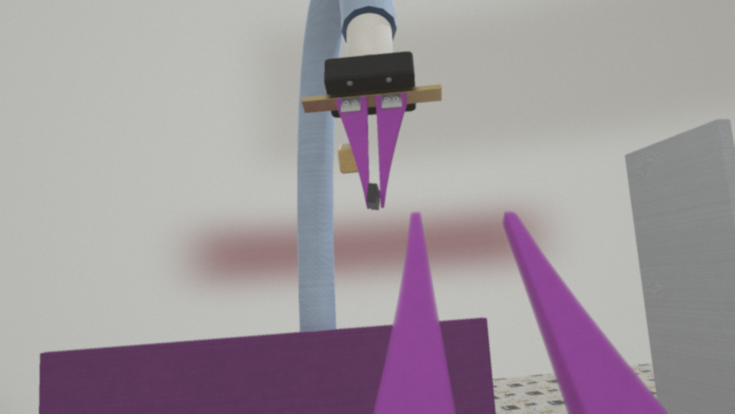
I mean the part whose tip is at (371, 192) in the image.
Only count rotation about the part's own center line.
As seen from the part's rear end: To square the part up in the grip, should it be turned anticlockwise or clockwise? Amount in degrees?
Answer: 9 deg clockwise
